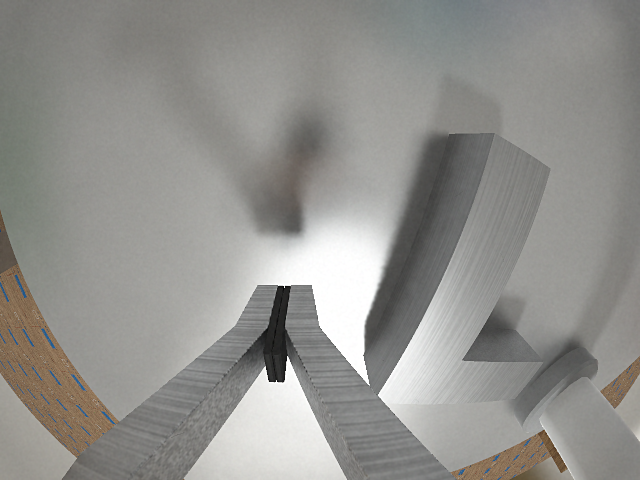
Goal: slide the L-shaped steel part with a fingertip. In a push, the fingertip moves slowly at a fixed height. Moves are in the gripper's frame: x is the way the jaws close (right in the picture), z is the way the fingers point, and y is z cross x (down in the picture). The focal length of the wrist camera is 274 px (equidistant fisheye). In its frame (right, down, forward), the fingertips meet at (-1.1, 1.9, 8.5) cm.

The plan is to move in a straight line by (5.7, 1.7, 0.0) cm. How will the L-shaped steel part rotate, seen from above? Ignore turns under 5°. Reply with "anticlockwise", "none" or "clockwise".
none

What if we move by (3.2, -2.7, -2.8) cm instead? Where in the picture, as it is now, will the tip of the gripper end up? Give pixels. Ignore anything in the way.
(428, 252)

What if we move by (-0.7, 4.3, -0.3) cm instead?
(276, 391)

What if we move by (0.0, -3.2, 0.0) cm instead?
(278, 200)

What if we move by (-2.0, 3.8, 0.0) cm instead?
(244, 376)

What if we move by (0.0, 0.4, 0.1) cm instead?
(286, 307)

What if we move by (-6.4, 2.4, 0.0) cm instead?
(141, 342)
